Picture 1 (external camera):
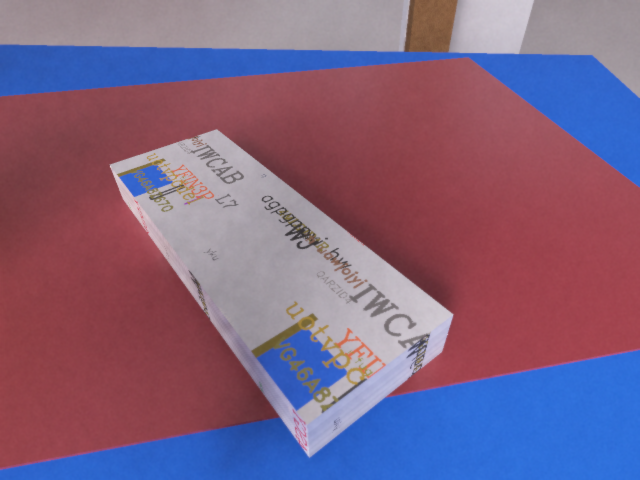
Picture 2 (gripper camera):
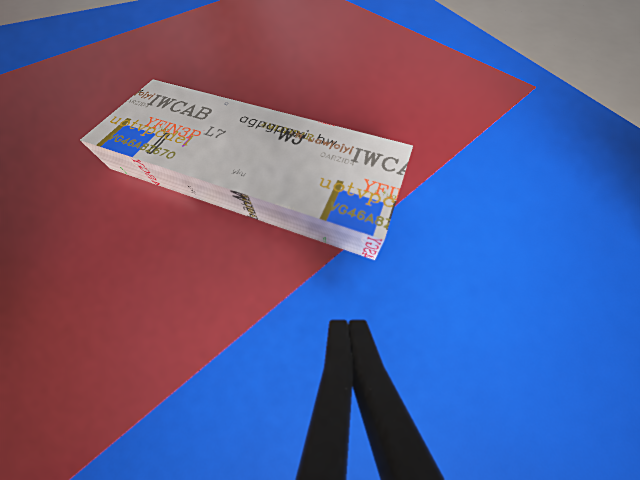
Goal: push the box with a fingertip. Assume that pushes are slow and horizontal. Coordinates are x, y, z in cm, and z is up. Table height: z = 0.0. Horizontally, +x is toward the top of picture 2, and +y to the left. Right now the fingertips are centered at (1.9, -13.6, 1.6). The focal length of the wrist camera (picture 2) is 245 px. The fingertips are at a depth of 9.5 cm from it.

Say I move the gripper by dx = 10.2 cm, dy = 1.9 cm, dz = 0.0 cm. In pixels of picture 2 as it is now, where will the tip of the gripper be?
(305, 146)

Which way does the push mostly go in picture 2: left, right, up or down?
up

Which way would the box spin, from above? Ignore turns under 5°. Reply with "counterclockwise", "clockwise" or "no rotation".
counterclockwise

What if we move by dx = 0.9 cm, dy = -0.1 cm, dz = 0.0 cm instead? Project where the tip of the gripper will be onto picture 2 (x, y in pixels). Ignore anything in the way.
(347, 308)

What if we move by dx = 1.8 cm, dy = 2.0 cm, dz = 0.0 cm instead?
(297, 287)
